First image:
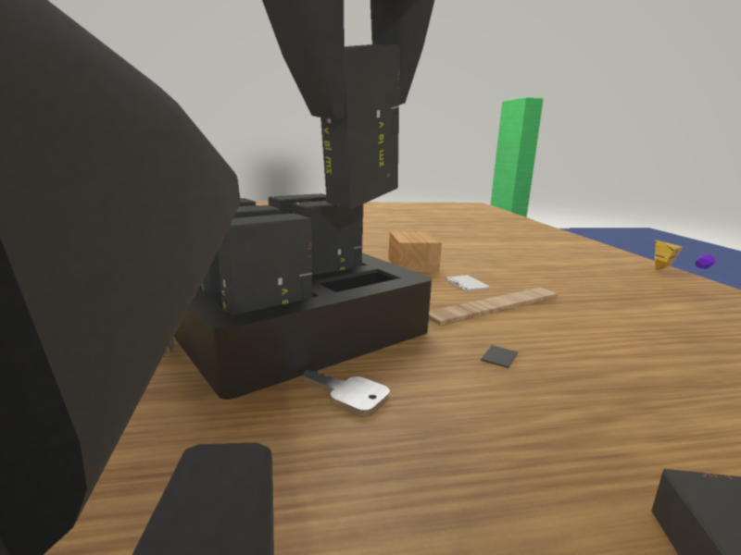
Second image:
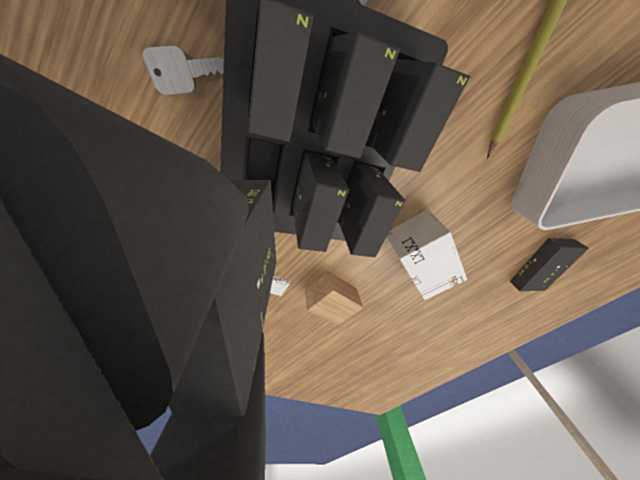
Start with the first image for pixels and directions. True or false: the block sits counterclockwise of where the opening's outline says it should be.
True.
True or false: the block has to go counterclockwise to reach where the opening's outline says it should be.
False.
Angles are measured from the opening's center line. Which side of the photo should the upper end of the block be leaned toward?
The right.
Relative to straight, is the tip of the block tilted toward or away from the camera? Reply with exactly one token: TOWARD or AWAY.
AWAY
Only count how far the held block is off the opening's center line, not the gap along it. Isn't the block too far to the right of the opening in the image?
Yes
